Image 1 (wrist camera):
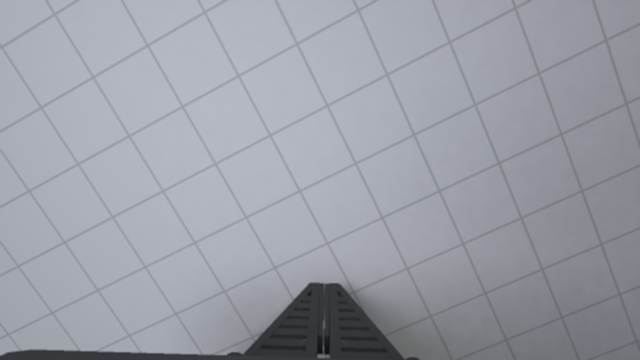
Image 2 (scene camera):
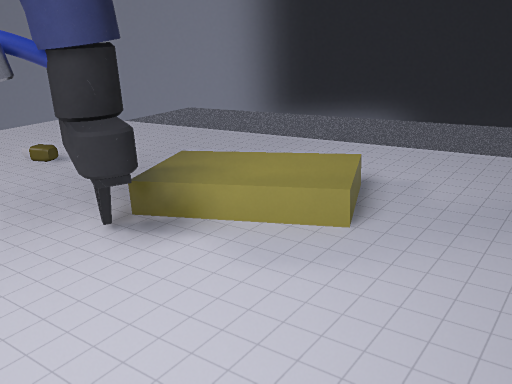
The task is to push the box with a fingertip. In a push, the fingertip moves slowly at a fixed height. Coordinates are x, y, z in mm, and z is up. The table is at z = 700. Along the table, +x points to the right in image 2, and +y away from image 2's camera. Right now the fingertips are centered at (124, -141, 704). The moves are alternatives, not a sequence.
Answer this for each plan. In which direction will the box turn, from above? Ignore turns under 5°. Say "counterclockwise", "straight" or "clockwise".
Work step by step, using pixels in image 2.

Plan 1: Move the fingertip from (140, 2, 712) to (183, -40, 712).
Center of mass: (252, 182)
Path: (161, 163) to (198, 172)
Looking along the push, its line passes 1 mm right of the center of mass.
That leaves almost no lever to turn it.
Answer: straight

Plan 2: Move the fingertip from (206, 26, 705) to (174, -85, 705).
Center of mass: (252, 182)
Path: (225, 161) to (182, 194)
Looking along the push, its line passes 60 mm right of the center of mass.
Pushing on the right turns it counterclockwise.
Answer: counterclockwise

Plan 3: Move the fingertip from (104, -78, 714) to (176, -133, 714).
Center of mass: (252, 182)
Path: (103, 186) to (175, 203)
Looking along the push, its line passes 71 mm right of the center of mass.
Pushing on the right turns it counterclockwise.
Answer: counterclockwise
